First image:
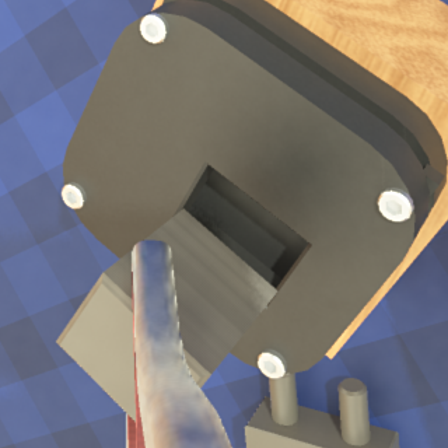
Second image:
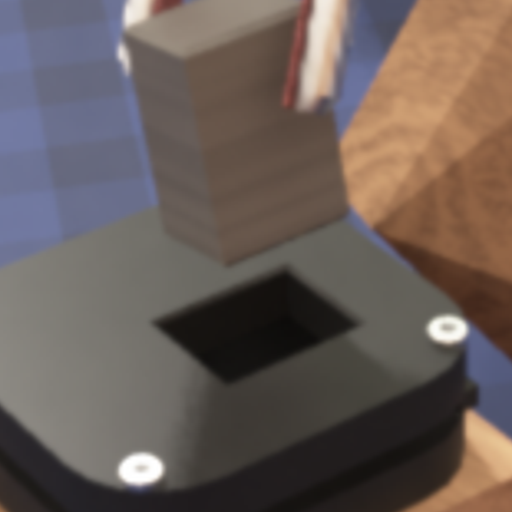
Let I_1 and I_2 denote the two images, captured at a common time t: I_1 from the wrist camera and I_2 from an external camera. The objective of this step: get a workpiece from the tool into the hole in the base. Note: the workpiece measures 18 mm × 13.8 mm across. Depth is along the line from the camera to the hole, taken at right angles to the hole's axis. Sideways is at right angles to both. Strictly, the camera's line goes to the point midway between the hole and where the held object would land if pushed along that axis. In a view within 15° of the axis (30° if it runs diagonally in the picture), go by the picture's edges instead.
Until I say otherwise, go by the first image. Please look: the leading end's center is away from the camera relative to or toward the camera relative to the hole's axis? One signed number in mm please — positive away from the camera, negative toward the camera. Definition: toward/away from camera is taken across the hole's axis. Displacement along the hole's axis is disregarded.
-0.9
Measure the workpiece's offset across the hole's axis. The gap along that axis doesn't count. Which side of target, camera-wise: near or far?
Near.
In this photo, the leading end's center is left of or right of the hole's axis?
Right
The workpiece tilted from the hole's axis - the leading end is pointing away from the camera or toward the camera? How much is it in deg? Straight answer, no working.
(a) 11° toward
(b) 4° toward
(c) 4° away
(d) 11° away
d
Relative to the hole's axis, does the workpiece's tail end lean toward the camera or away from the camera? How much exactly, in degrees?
Toward, 11°
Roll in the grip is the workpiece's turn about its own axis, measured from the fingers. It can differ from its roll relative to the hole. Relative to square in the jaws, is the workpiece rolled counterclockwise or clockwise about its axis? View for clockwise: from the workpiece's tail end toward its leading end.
Clockwise
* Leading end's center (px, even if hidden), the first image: (208, 277)
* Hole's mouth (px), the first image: (235, 235)
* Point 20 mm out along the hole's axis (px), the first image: (175, 302)
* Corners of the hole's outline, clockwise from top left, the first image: (206, 165), (307, 244), (265, 304), (170, 226)
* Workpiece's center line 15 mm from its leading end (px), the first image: (166, 320)
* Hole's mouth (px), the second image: (258, 322)
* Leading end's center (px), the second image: (258, 229)
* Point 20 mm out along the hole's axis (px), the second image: (250, 181)
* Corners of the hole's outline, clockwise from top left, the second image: (155, 322), (286, 266), (361, 322), (227, 382)
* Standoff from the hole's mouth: 12.5 mm
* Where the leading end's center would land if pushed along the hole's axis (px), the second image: (262, 315)
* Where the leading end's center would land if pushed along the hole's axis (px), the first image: (244, 237)
